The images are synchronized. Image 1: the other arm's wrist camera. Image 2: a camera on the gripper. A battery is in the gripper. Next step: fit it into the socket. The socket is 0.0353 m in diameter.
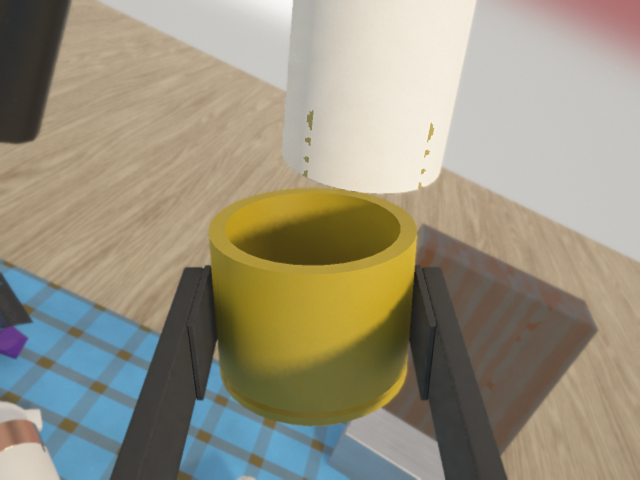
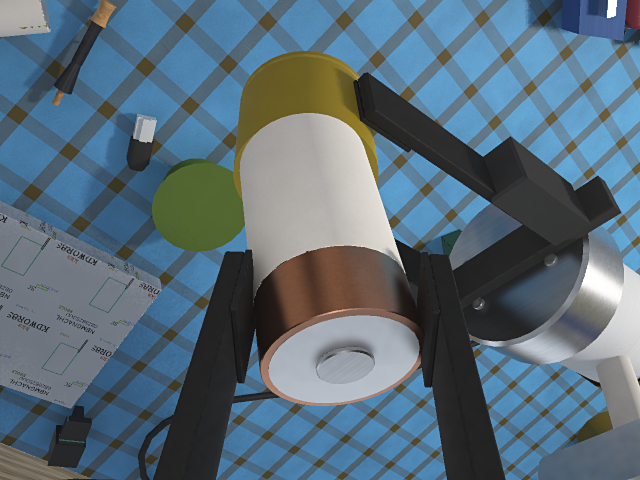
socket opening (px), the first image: [312, 224]
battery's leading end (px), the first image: [360, 159]
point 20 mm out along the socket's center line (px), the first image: [312, 127]
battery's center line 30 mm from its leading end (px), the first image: [381, 9]
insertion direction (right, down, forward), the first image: [0.00, 0.90, 0.43]
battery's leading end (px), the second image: [303, 165]
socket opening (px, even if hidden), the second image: [306, 177]
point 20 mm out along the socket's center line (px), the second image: [306, 227]
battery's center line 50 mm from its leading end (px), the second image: [335, 317]
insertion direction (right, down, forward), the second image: [-0.03, -0.73, 0.68]
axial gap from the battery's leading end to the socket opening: 10.7 mm
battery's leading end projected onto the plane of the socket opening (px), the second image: [302, 140]
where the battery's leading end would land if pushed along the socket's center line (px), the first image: [359, 206]

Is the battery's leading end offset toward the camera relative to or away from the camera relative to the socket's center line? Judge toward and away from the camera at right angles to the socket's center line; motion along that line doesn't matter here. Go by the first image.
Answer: away

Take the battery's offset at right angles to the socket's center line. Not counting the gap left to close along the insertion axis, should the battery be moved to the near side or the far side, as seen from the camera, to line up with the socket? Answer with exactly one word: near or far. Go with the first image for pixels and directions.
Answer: near

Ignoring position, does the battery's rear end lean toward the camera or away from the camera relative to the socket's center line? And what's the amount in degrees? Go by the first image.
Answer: toward, 4.6 degrees

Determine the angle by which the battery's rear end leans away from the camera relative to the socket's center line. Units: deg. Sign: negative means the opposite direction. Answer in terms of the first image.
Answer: -4.6

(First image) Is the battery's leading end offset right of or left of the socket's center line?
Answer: right

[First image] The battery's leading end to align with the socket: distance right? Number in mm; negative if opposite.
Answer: -9.6

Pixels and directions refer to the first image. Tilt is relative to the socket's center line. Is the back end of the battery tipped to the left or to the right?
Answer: right

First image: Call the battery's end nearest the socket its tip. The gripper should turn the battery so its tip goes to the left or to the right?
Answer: So the tip goes to the right.

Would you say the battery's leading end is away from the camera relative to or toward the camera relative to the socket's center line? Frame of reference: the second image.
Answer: toward

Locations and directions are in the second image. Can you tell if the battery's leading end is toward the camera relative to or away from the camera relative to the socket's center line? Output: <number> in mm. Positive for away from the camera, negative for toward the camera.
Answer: -13.6
